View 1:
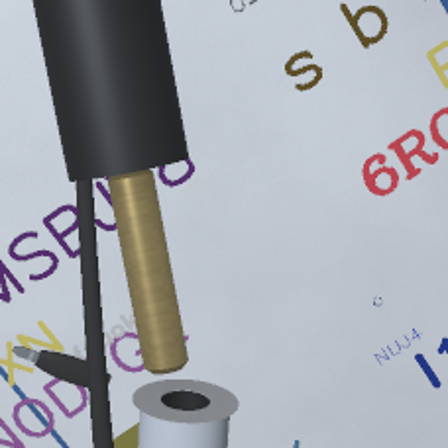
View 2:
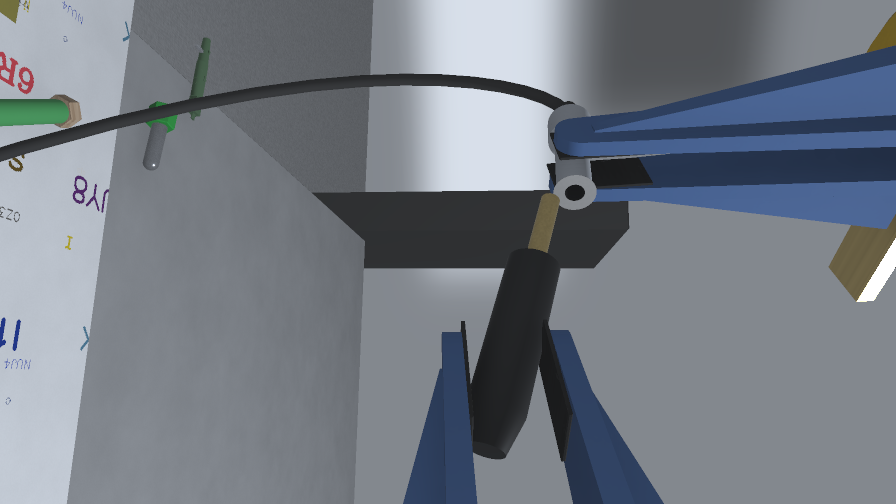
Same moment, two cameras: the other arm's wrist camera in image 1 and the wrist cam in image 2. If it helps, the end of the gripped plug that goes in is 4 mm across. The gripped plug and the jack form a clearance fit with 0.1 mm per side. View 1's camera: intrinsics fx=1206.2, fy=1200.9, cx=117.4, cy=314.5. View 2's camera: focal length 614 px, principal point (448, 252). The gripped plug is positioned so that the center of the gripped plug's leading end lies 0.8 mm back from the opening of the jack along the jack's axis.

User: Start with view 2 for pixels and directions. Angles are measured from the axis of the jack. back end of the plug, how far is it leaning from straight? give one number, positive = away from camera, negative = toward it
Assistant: +11°

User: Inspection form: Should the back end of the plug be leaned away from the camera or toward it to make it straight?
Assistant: The back end should be leaned 11° toward the camera.

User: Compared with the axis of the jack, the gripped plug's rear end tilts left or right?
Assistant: left

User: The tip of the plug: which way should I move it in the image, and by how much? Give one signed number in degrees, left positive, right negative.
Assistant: 12°
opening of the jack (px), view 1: (185, 400)
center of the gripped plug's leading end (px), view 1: (167, 369)
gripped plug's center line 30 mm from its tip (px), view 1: (102, 28)
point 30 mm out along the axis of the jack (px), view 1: (207, 42)
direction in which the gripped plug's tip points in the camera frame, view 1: [0.19, 0.97, 0.18]
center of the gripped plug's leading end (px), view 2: (551, 197)
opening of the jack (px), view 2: (574, 192)
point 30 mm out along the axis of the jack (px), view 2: (582, 293)
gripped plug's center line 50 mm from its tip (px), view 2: (494, 417)
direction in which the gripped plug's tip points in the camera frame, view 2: [0.28, -0.78, 0.56]
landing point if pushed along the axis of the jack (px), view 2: (551, 195)
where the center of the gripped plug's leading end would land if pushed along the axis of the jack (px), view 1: (167, 377)

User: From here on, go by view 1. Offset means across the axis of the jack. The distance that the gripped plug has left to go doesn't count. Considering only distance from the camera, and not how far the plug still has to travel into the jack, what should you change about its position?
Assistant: Move it closer to the camera
